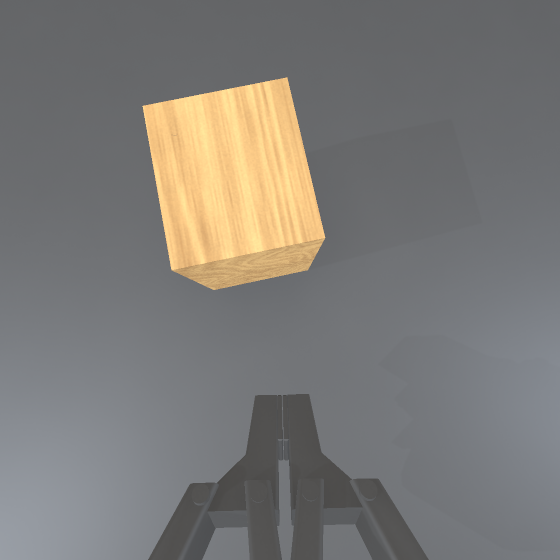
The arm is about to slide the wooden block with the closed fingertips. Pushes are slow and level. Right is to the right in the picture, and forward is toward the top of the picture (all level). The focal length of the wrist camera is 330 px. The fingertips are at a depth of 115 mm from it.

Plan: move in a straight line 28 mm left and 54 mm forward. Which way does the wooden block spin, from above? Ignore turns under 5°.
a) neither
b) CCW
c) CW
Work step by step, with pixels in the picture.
The push goes from (282, 406) to (205, 253).
In the picture, it goes mostly up.
The center of mass is at (242, 205). Projected to the push's height, it's at (238, 192).
The push's line passes left of the center of mass.
Pushing up, left of the center of mass, turns it clockwise.
Answer: c

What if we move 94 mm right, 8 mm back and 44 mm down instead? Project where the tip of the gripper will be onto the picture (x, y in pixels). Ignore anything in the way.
(479, 400)

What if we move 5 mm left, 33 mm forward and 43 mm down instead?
(271, 313)
